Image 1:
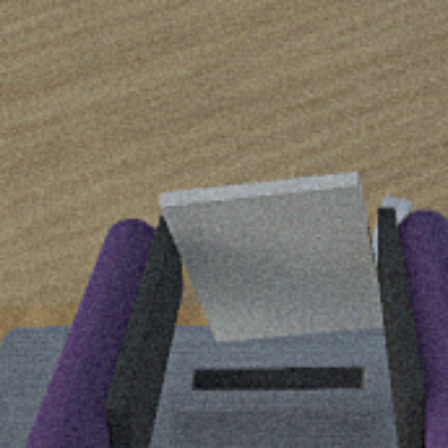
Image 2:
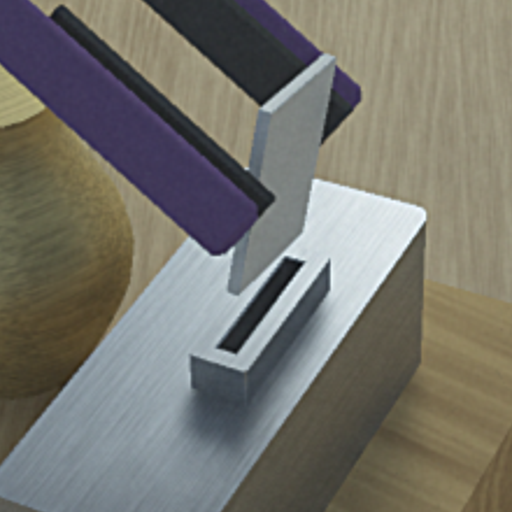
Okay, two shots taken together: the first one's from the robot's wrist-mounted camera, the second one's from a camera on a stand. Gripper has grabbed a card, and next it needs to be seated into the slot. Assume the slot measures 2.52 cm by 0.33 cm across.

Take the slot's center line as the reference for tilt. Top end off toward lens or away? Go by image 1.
away
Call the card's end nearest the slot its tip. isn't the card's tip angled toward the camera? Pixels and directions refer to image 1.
yes
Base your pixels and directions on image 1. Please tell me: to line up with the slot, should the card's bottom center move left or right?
left
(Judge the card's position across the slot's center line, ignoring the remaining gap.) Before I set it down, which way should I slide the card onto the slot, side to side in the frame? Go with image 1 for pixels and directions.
Left
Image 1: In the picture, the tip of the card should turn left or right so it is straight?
left
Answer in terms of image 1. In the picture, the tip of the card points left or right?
right
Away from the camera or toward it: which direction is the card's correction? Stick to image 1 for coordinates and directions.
Toward the camera.
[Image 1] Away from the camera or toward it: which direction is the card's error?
Away from the camera.
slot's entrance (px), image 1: (279, 377)
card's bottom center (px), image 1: (301, 328)
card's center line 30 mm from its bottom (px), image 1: (261, 198)
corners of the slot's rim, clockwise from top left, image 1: (193, 367), (364, 366), (365, 387), (192, 388)
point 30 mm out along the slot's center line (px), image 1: (281, 280)
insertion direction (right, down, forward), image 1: [-0.04, 0.57, 0.82]
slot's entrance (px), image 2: (261, 303)
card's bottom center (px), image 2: (265, 262)
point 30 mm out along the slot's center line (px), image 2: (258, 152)
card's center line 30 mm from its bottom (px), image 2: (296, 94)
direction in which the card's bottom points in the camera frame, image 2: [-0.12, 0.85, 0.51]
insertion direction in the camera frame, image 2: [0.06, 0.79, 0.61]
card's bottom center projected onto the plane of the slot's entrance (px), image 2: (266, 318)
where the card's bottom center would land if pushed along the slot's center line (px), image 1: (299, 362)
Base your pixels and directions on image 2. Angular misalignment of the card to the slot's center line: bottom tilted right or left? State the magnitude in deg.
left, 10°
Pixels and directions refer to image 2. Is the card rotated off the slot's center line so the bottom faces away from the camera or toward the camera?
toward
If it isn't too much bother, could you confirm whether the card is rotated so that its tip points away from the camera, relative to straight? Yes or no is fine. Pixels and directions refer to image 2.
No
